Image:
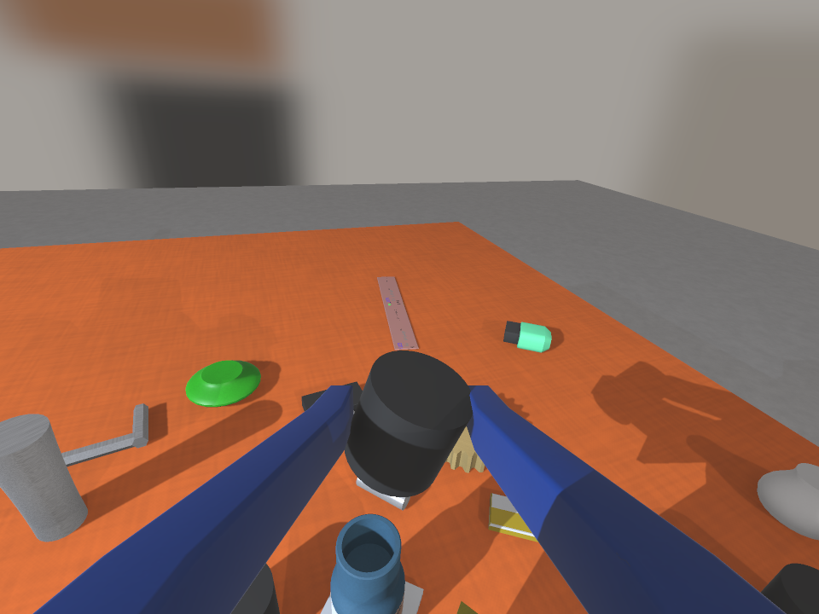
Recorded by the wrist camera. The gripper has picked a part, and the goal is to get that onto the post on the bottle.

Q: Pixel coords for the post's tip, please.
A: [368, 543]
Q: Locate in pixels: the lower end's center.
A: [392, 451]
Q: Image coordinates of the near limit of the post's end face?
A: [366, 577]
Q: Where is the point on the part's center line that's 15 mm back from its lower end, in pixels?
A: [408, 417]
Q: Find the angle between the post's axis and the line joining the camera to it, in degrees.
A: 30
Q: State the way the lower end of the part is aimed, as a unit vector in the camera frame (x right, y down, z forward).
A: [-0.33, 0.82, 0.47]
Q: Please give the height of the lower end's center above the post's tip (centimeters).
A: 4.88
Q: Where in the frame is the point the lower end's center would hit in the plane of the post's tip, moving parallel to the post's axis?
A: [386, 546]
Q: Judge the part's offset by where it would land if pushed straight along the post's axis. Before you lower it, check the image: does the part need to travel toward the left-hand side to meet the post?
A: Yes
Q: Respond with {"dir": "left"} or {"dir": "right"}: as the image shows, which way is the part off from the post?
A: {"dir": "right"}
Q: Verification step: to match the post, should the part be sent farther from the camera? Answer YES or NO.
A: YES
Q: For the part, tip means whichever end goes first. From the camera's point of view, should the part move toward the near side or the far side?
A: Toward the far side.
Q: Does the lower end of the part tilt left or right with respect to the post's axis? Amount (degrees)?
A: 16° left
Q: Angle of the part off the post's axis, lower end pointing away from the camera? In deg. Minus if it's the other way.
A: +2
